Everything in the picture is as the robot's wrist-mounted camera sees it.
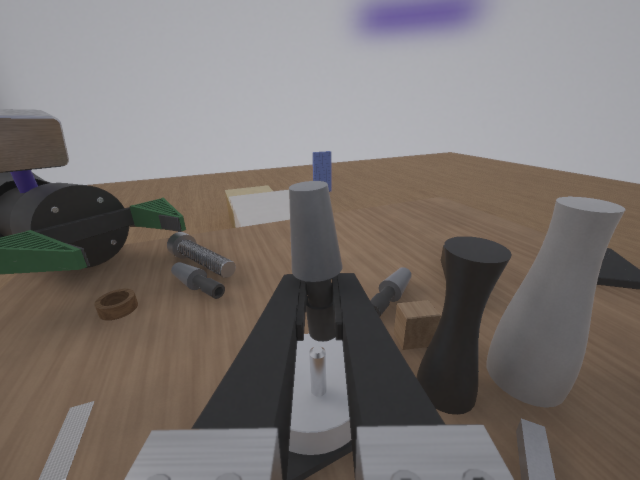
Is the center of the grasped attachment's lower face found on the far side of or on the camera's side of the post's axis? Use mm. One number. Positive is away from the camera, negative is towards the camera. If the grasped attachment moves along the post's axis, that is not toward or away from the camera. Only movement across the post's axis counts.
-1
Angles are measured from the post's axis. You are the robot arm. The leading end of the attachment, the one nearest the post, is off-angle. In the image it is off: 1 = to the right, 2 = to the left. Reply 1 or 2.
1
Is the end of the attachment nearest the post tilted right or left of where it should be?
right
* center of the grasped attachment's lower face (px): [323, 331]
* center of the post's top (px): [317, 349]
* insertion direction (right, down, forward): [0.02, 0.91, 0.42]
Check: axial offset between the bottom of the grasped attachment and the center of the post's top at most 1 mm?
no
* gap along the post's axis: 10 mm
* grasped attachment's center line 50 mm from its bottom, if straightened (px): [321, 212]
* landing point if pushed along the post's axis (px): [324, 350]
